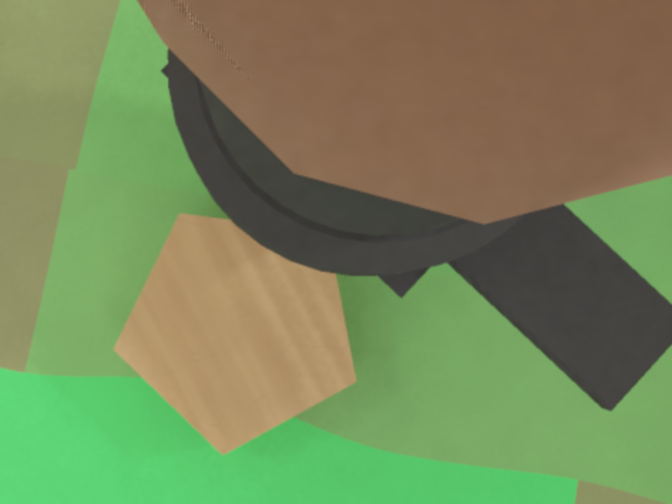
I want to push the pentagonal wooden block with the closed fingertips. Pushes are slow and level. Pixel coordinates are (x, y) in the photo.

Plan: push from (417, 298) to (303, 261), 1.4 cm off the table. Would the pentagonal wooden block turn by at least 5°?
Yes
